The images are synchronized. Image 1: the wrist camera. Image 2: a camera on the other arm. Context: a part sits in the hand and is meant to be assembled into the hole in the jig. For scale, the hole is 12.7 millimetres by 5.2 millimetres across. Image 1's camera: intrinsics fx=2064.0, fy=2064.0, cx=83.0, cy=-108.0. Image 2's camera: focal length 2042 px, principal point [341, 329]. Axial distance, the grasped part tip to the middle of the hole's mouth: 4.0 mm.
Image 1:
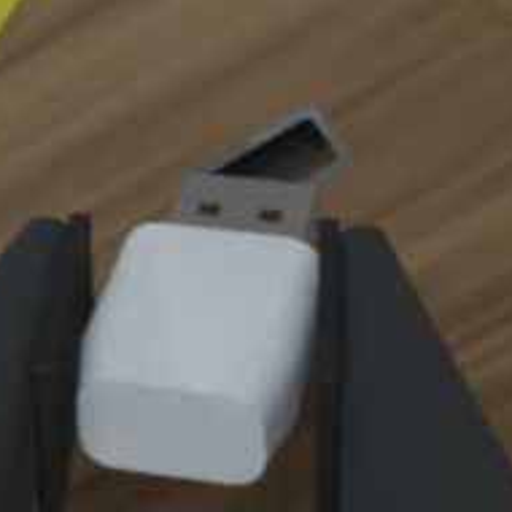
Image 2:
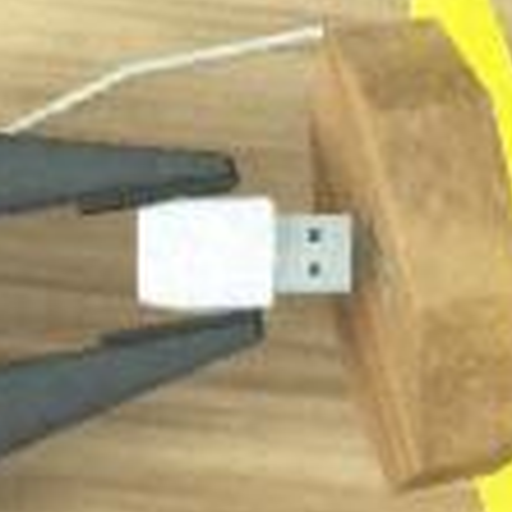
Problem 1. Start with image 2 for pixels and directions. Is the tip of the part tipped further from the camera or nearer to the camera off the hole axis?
nearer

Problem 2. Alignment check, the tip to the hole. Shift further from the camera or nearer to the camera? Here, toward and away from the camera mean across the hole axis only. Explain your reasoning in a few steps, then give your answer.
Image 2: tip at [351, 252], hole at [378, 255]
Image 1: tip at [252, 198], hole at [266, 171]
Let g be the gap along the axis, d the offset away from image 2's camera, and s the offset downward in image 2
s ≈ -1.1 mm
In image 2 it looks 4.0 mm out along the axis: 0.98 g + 0.19 d = 4.0
In image 1 it looks 2.5 mm out along the axis: 0.45 g + 0.89 d - 0.03 s = 2.5
Solving: g = 3.9 mm, d = 0.8 mm
Final answer: nearer

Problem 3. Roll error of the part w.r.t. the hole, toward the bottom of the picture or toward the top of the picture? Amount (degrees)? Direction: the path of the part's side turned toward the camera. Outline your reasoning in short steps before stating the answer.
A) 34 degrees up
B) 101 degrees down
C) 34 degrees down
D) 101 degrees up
Across its tip, its midline runs from [350, 214] to [351, 291]
Matched to the hole, that would run from [349, 222] to [353, 284]
So it's rolled about 34° toward the bottom of the picture
Final answer: C
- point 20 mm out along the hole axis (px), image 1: [260, 281]
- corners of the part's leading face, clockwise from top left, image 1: [186, 170], [319, 184], [319, 226], [188, 212]
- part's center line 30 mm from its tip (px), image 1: [177, 411]
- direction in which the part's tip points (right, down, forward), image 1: [0.26, -0.42, 0.87]
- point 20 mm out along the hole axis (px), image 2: [251, 277]
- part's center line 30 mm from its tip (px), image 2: [155, 254]
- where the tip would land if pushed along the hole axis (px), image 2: [376, 248]
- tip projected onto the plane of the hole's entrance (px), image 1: [254, 178]

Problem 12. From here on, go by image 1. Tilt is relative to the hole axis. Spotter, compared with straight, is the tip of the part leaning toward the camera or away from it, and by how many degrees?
Toward the camera, 7°
